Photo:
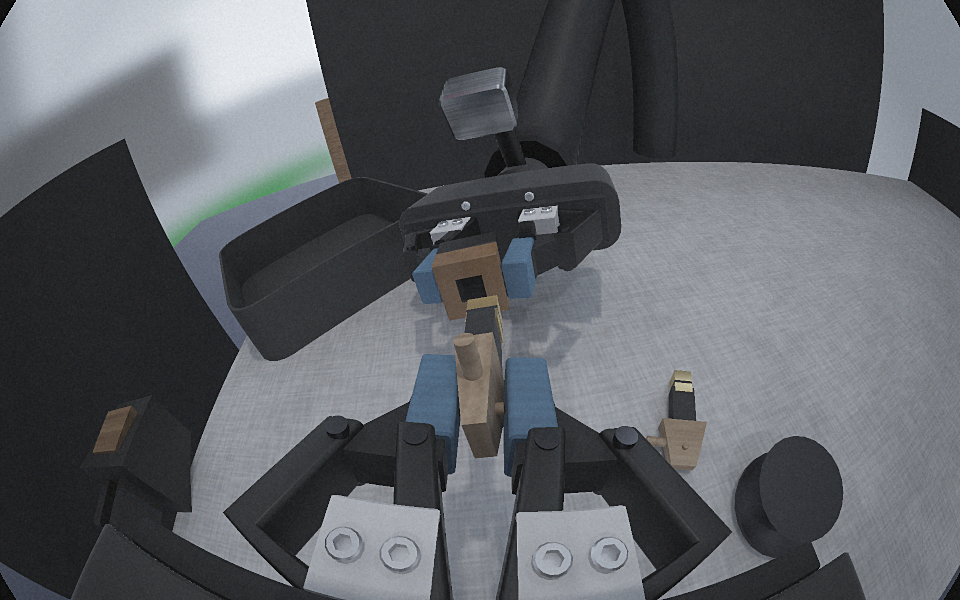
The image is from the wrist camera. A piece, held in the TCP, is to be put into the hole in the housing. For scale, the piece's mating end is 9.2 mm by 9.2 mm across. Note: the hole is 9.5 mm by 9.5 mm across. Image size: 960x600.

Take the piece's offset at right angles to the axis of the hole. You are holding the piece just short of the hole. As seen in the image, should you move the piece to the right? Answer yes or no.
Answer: No

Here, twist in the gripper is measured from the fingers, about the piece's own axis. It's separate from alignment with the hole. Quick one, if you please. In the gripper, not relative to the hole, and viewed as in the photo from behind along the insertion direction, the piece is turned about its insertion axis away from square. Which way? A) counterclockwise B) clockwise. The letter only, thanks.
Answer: A

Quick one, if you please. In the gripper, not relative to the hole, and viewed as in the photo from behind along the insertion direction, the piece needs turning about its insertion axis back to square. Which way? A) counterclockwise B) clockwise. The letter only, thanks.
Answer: B

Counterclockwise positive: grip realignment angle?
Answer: -13°

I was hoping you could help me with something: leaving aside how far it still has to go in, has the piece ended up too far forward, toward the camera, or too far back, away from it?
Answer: forward

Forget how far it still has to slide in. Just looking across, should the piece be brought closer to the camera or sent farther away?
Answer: farther away
